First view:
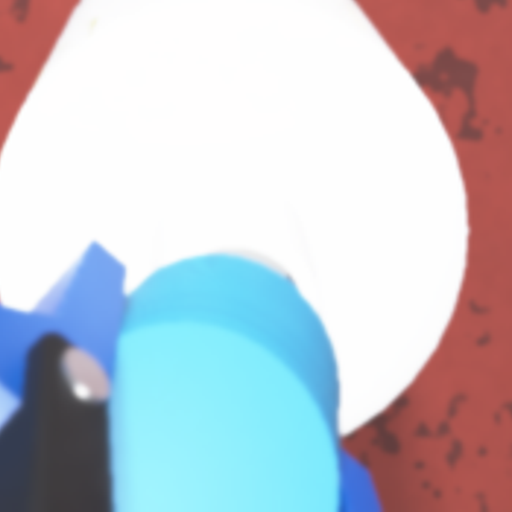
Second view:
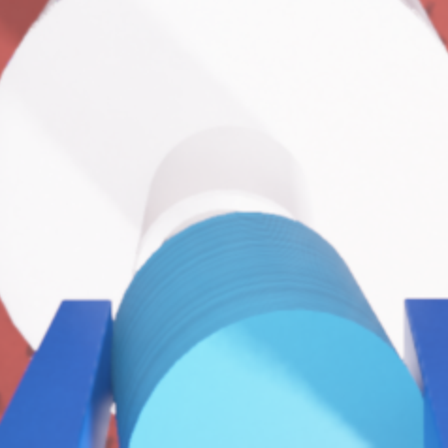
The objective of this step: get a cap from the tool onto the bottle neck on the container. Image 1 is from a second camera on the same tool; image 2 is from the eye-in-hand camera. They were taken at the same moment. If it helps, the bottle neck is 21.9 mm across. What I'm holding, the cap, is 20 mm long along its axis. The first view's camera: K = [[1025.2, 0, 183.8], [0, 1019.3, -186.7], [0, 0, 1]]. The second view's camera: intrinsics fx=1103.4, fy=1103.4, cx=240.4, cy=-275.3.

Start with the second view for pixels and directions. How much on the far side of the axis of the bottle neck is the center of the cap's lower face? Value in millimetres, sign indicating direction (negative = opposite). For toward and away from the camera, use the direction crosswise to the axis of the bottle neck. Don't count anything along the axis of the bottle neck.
-1.4
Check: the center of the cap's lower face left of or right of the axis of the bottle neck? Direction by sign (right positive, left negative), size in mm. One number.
+1.6
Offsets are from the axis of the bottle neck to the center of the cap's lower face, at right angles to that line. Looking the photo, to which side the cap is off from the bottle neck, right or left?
Right
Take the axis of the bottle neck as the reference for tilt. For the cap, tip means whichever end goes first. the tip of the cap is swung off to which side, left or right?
left
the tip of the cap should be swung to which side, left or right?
right
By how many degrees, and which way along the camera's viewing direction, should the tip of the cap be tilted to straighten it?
2° toward the camera
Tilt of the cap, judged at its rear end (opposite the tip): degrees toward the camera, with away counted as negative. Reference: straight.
2°
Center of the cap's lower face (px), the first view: [219, 376]
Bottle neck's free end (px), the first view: [234, 317]
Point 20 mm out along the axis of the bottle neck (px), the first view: [241, 417]
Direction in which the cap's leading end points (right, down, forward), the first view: [0.17, 0.09, 0.98]
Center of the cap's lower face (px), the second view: [239, 339]
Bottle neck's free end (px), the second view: [226, 286]
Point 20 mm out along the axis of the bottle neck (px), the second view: [221, 397]
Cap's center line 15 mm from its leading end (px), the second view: [270, 432]
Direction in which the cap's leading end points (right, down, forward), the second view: [-0.18, -0.01, 0.98]
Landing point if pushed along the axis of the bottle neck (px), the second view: [240, 274]
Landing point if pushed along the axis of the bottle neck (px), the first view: [217, 316]
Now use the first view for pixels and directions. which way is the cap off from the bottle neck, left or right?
left
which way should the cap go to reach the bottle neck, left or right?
right
